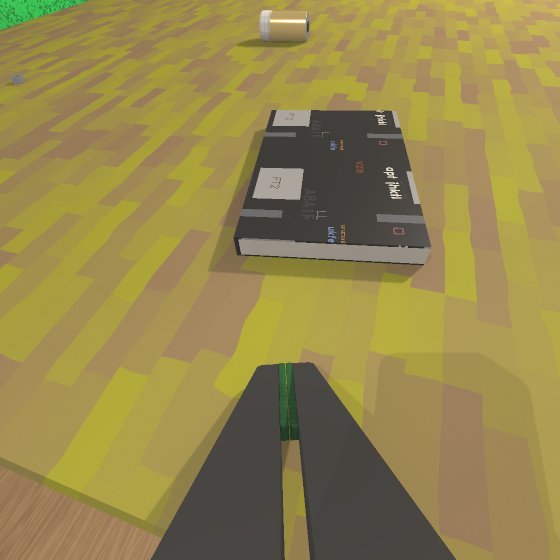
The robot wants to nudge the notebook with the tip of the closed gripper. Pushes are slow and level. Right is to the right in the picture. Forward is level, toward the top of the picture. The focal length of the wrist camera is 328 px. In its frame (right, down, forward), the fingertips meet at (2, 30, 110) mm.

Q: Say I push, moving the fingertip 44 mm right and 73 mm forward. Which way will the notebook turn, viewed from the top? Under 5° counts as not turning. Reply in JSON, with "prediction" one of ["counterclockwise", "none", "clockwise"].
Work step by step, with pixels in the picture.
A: The push goes from (285, 368) to (377, 222).
In the picture, it goes mostly up.
The center of mass is at (330, 170).
The push's line passes right of the center of mass.
Pushing up, right of the center of mass, turns it counterclockwise.
Answer: {"prediction": "counterclockwise"}

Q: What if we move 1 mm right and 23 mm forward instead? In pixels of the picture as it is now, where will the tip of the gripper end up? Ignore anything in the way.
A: (288, 312)
